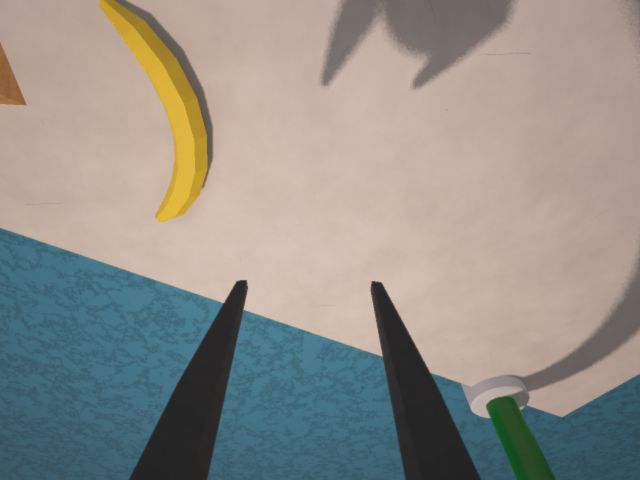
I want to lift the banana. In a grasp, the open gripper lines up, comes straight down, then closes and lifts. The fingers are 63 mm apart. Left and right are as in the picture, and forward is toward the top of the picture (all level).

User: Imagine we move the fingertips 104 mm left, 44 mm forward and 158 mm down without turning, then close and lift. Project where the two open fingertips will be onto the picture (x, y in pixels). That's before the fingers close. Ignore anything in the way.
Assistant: [146, 115] and [223, 117]

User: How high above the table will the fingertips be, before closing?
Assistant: 9 mm

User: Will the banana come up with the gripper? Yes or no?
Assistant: Yes

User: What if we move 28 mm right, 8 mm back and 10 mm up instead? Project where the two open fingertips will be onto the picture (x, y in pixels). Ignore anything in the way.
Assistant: [301, 308] and [427, 309]

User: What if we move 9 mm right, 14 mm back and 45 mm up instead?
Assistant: [256, 381] and [406, 381]
